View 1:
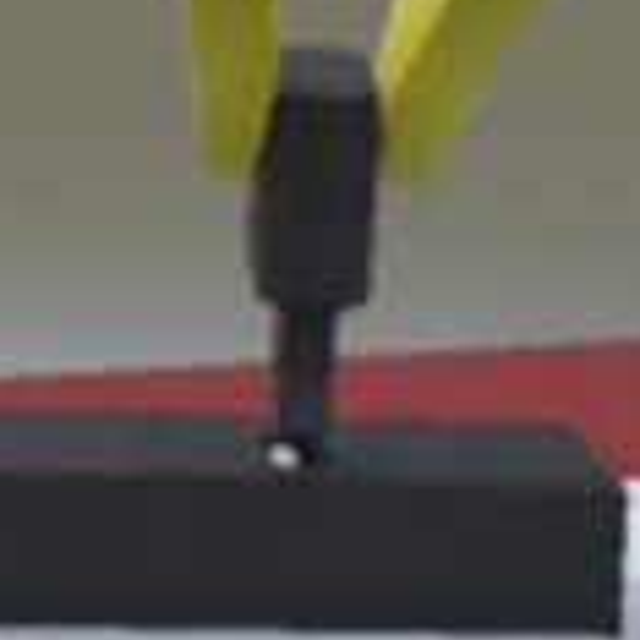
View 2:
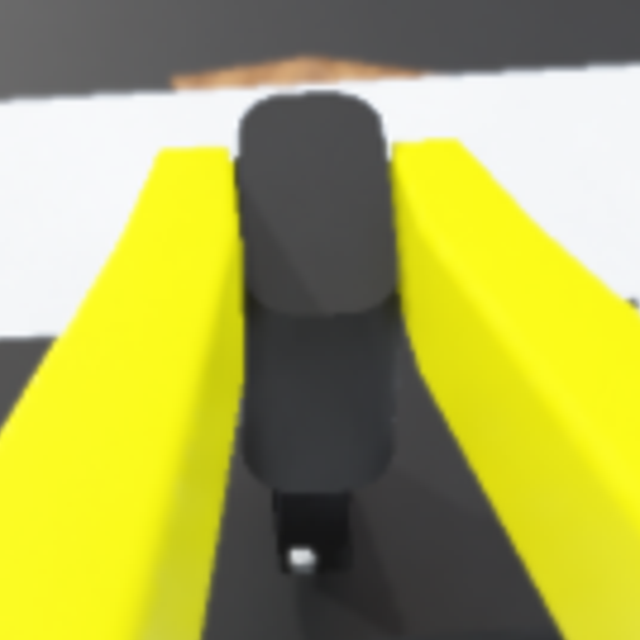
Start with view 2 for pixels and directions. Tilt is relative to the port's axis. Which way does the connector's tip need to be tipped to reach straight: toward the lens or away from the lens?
Toward the lens, by 6°.
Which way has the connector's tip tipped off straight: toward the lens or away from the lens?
Away from the lens, by 6°.
